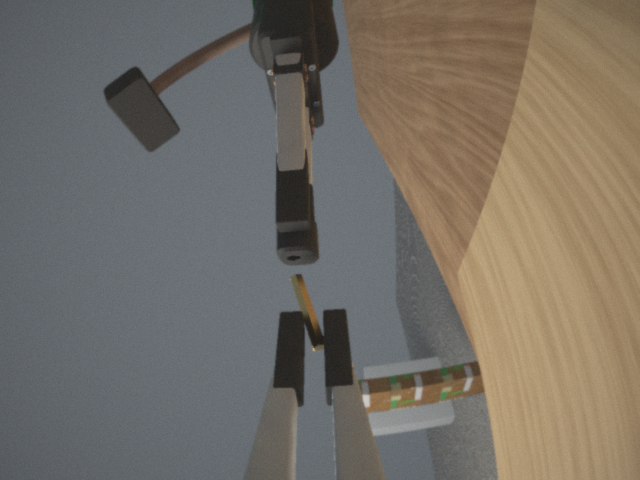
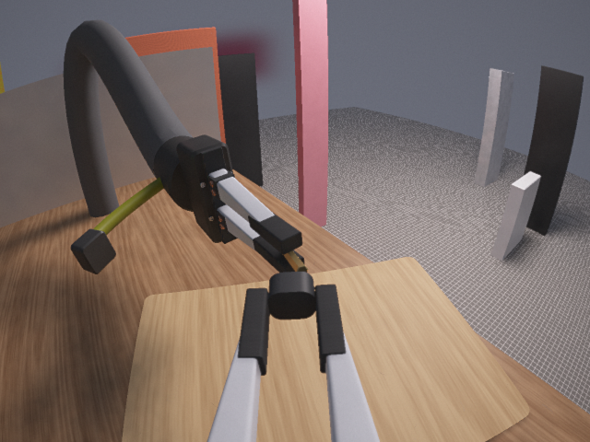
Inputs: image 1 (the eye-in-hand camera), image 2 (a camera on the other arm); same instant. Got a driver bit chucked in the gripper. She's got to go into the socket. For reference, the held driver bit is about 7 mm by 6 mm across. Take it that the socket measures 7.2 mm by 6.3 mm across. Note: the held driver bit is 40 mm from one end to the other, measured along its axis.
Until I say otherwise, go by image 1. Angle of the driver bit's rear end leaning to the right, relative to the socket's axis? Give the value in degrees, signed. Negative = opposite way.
14
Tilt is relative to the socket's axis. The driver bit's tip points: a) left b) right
a
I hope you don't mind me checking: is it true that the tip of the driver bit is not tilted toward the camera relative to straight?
Yes
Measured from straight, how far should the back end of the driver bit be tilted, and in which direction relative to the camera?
19°, away from the camera
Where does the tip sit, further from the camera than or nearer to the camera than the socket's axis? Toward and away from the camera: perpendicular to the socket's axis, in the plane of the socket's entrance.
further
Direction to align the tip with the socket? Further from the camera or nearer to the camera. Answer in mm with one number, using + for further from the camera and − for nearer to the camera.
-6.5
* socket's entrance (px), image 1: (294, 258)
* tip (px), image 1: (296, 277)
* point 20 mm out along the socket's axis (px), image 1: (295, 297)
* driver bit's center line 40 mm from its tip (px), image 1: (319, 347)
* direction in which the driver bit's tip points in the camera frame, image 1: [-0.27, -0.72, 0.64]
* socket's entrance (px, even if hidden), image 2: (290, 281)
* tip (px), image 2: (302, 271)
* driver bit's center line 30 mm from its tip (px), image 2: (288, 252)
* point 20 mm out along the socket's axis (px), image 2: (290, 257)
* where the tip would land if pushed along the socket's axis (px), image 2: (302, 280)
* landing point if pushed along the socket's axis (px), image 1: (295, 262)
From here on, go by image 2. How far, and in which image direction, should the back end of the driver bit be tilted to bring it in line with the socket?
16° to the right
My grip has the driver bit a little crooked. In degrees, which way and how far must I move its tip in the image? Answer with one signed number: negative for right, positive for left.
16°
